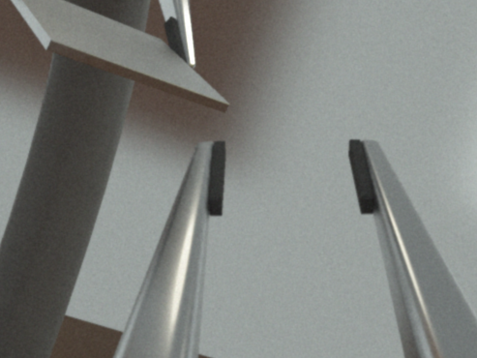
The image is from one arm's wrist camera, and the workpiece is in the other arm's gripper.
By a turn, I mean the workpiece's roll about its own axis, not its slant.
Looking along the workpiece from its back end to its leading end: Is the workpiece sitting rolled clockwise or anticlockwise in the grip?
clockwise
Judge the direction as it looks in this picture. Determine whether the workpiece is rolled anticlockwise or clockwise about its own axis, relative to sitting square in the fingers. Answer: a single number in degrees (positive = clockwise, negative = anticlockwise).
-3
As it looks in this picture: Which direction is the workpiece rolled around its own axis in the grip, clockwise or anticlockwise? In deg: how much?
anticlockwise, 3 degrees
